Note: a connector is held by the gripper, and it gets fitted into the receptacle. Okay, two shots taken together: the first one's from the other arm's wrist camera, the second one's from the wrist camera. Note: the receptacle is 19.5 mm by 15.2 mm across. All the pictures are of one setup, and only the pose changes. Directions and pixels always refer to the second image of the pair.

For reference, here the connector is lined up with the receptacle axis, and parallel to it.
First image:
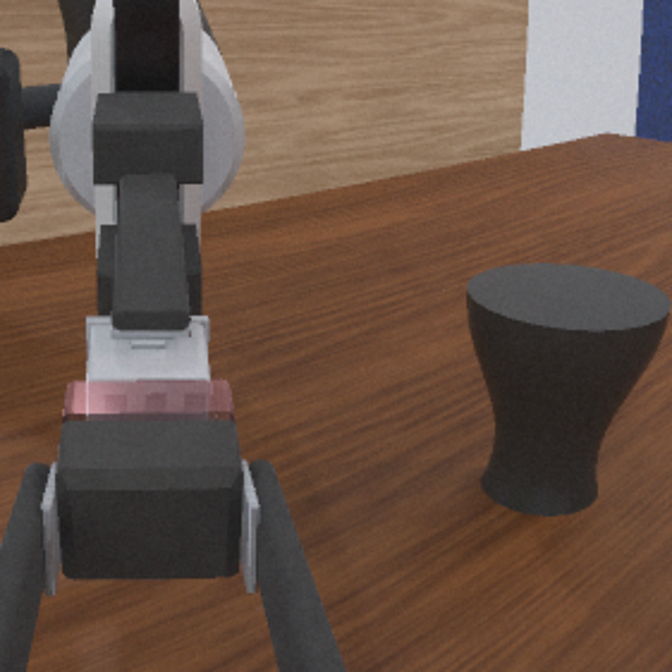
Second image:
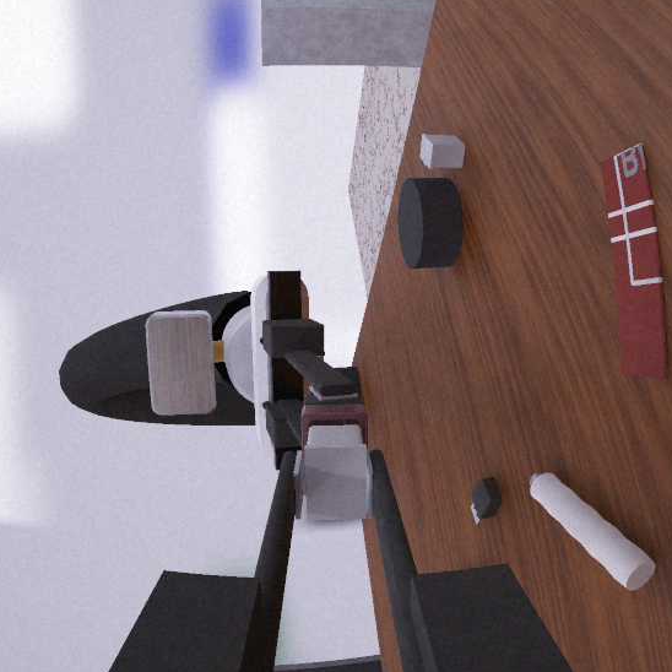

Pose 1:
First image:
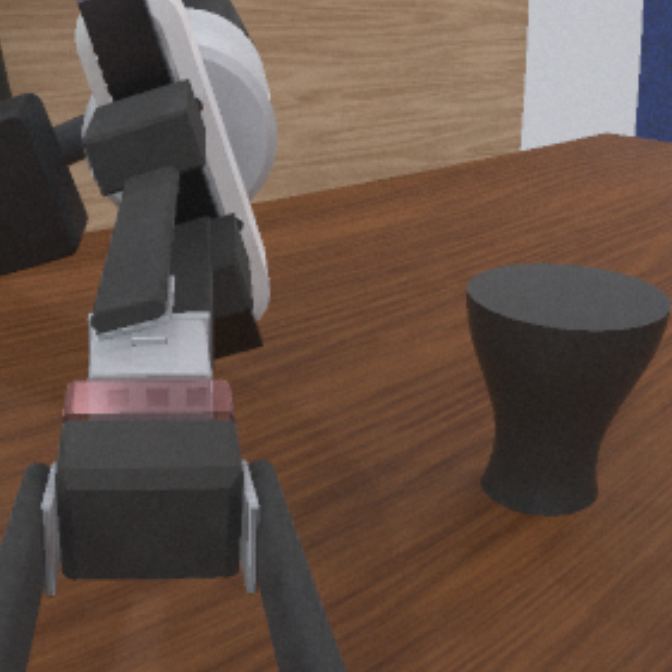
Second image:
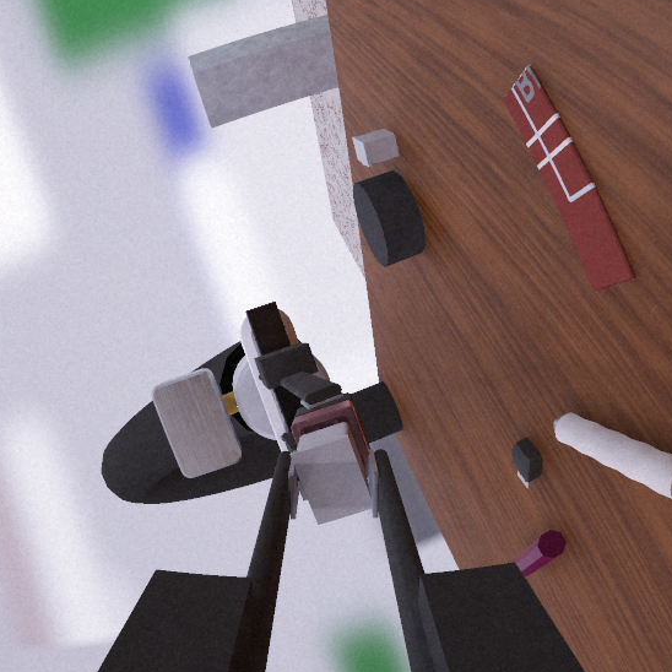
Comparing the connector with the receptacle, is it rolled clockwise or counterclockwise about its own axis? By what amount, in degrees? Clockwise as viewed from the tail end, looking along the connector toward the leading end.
0°

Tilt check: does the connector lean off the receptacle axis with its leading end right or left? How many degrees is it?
0°

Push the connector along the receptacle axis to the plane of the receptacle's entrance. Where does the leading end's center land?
x=333, y=452

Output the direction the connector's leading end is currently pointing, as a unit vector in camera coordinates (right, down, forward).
[0.01, 0.09, 1.00]

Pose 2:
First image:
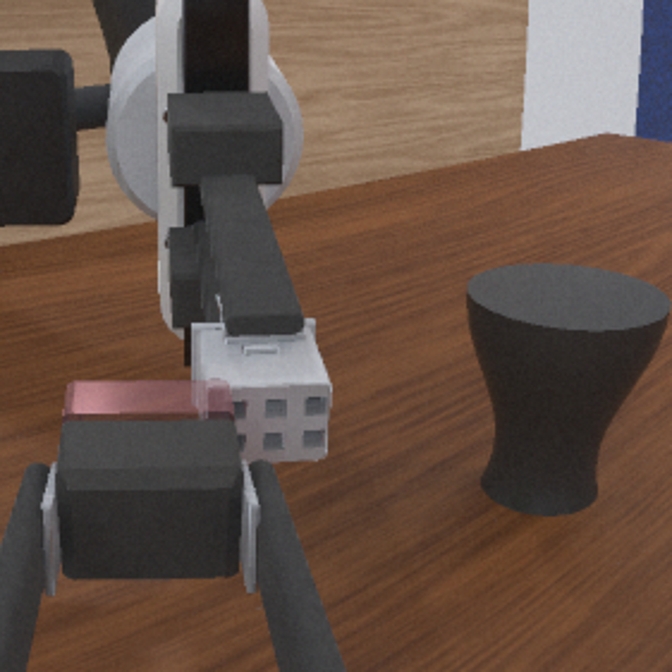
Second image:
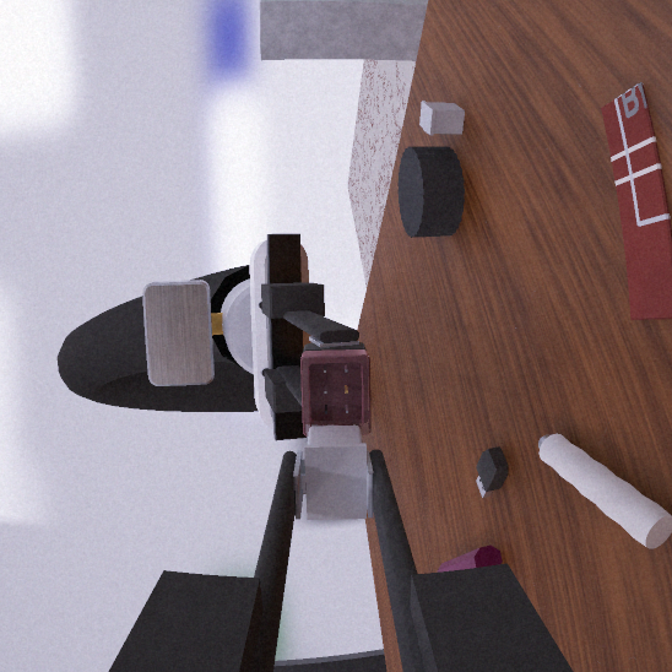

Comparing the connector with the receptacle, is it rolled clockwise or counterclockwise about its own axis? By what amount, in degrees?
0°

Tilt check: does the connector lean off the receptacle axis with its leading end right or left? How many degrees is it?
0°

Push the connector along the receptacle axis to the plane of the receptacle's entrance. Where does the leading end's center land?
x=335, y=455

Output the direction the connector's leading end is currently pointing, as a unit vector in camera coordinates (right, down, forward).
[-0.01, 0.03, 1.00]
